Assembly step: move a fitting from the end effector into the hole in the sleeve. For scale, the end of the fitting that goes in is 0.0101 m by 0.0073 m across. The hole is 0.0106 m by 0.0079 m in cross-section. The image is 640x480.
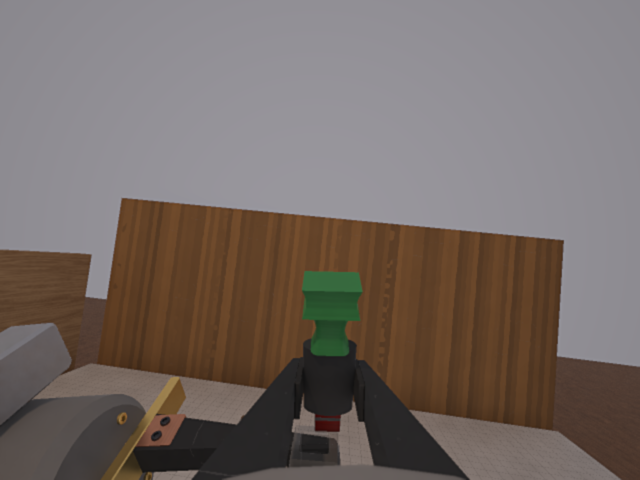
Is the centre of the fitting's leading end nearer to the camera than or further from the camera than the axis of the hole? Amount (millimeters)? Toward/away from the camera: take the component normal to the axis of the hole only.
further, 8.2 mm
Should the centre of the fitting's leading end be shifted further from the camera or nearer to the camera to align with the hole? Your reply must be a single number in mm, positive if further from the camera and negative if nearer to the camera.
-8.2
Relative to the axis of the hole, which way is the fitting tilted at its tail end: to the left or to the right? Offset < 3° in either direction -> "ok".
ok
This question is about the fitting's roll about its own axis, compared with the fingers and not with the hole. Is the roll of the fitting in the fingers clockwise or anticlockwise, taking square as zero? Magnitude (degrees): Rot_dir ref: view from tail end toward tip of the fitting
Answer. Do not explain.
0°
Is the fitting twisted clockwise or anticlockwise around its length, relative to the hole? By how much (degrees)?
anticlockwise, 2°
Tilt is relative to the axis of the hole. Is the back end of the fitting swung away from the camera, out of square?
No
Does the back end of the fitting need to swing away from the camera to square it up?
Yes
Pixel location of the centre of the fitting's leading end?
[327, 423]
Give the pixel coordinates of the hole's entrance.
[315, 442]
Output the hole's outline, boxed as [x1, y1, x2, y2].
[300, 432, 329, 453]
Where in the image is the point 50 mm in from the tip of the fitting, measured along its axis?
[330, 321]
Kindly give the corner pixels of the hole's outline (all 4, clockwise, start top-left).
[302, 432], [329, 434], [328, 453], [300, 451]
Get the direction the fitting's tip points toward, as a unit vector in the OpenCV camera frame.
[-0.01, 0.93, 0.38]
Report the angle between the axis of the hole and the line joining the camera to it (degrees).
39°
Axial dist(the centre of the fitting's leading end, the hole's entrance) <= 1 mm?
yes
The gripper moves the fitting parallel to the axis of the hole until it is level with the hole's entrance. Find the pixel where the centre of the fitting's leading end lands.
[327, 424]
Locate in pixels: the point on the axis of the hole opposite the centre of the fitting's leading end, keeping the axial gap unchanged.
[315, 441]
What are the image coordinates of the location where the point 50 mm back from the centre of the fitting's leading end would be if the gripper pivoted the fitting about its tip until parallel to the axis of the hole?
[331, 316]
